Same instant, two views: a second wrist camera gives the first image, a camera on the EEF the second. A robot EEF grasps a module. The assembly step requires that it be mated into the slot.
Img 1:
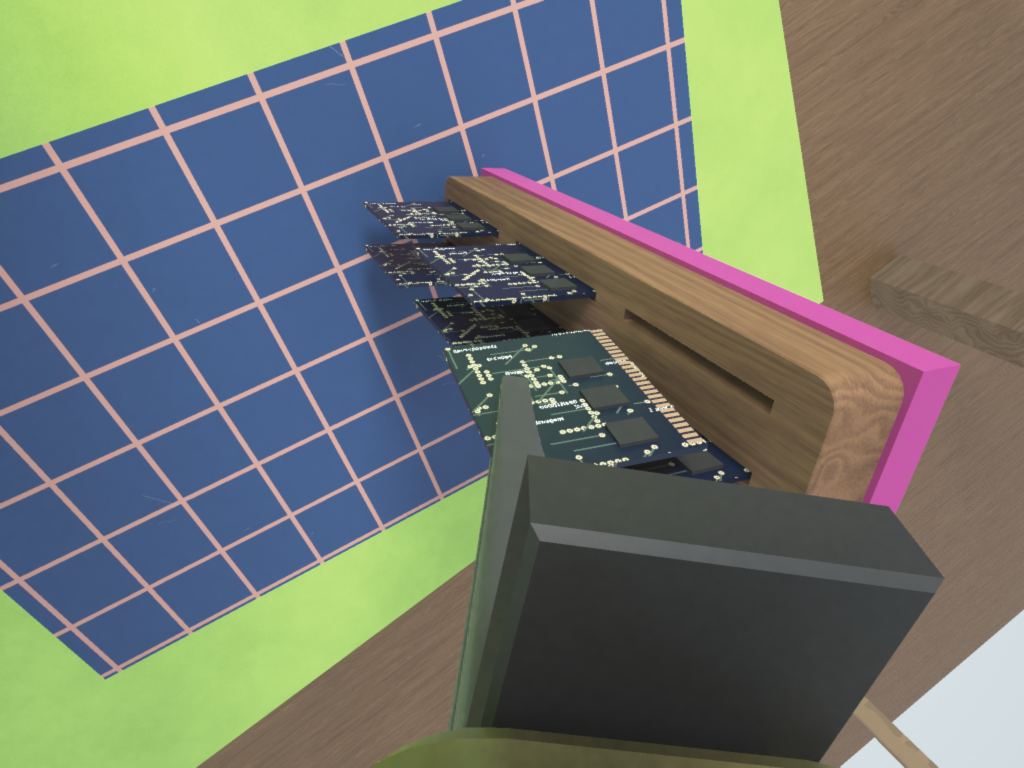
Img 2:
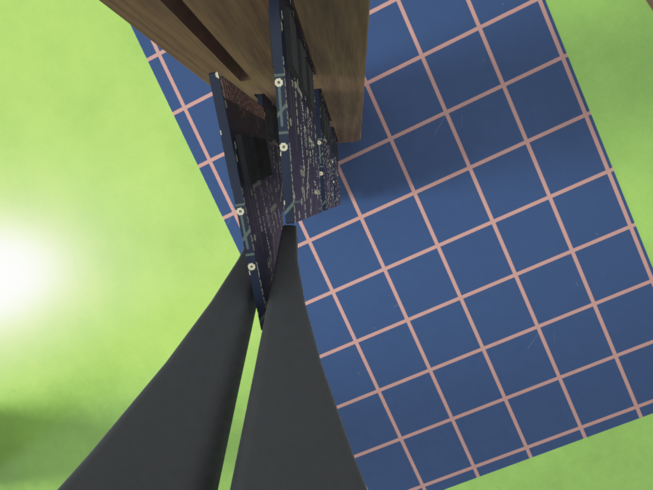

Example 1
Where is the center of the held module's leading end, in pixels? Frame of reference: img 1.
(647, 381)

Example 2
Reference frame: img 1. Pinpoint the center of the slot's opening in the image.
(688, 354)

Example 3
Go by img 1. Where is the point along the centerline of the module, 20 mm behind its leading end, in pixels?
(573, 392)

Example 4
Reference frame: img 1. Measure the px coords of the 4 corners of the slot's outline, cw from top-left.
(625, 308), (774, 400), (769, 414), (623, 319)

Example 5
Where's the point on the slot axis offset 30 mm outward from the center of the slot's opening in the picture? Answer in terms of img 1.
(586, 368)

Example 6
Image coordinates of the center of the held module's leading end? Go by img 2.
(243, 94)

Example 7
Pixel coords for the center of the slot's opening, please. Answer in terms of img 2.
(213, 45)

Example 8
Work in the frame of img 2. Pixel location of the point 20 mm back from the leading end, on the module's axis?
(259, 181)

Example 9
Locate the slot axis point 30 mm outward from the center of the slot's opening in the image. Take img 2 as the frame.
(225, 178)

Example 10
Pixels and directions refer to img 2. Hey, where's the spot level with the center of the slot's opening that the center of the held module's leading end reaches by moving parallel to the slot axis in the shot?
(239, 42)

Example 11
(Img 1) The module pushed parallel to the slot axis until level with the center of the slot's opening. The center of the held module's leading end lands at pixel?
(683, 375)

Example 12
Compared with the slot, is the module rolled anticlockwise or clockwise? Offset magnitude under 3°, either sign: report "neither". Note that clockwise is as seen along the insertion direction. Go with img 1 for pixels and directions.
clockwise

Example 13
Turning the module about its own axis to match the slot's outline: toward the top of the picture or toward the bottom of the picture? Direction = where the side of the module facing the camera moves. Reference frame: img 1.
up

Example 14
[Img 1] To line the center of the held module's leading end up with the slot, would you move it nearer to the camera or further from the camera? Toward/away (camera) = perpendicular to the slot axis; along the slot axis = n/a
nearer

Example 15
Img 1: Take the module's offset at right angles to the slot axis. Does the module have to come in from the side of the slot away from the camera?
Yes

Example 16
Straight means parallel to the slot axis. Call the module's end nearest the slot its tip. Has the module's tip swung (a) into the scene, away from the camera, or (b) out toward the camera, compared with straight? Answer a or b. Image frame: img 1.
b

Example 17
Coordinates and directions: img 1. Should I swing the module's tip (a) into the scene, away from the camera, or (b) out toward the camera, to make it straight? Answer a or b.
a

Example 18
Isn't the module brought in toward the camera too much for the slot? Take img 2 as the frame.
Yes

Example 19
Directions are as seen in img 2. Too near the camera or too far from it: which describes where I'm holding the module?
Too near the camera.

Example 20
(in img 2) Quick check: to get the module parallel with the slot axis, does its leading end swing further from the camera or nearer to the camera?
further

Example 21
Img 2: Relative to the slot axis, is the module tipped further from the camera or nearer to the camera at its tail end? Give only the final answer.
further
